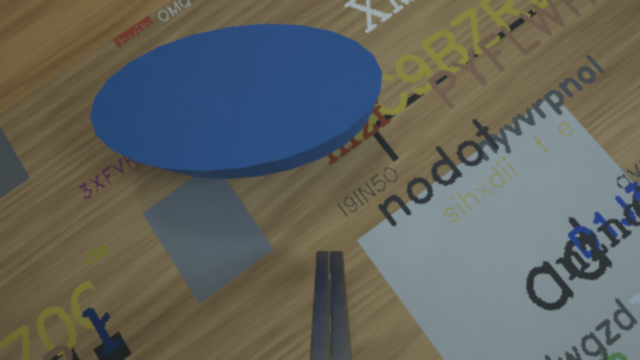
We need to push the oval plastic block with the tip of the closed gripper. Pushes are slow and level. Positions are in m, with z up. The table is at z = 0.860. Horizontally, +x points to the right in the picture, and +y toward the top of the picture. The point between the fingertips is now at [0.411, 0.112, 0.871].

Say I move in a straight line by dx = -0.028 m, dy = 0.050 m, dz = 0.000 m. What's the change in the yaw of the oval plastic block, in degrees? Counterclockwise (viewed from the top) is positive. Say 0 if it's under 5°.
0

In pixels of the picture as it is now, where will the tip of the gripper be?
[255, 127]

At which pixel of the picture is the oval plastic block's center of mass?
[244, 106]

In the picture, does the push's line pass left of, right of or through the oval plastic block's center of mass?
Through it

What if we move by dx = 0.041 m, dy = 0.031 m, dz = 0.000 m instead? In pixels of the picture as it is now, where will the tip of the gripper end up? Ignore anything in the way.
[442, 177]

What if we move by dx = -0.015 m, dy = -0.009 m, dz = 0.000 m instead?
[288, 289]

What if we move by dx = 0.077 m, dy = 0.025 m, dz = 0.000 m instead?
[544, 191]

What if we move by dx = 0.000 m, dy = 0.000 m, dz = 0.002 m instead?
[329, 264]
